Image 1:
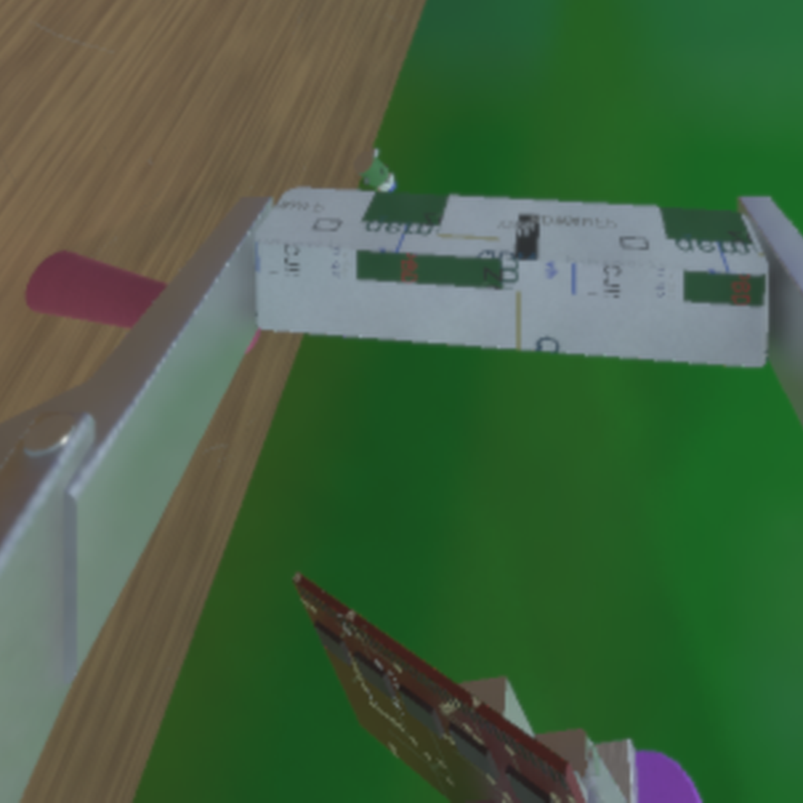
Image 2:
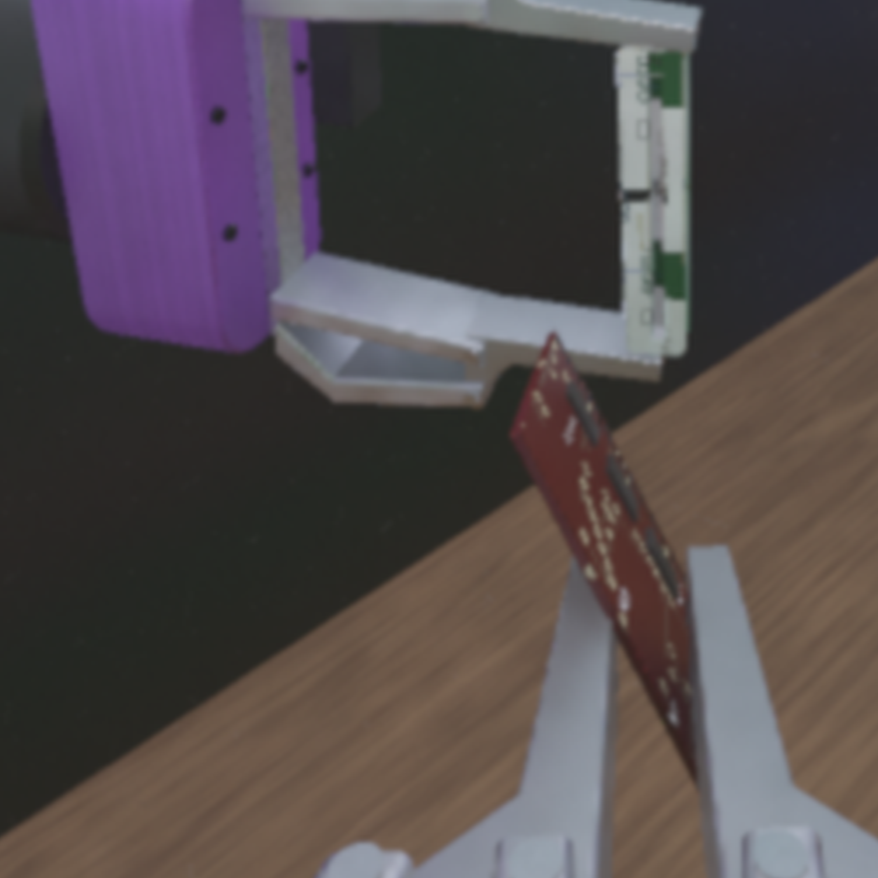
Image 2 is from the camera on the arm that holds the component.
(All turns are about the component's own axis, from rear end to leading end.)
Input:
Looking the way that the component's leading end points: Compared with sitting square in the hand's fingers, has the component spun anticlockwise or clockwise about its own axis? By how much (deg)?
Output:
26 deg anticlockwise

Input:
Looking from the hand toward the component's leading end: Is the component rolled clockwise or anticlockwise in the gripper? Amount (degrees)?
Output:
26 deg anticlockwise

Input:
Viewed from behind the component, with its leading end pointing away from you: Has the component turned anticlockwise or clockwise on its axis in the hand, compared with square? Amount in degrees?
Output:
26 deg anticlockwise
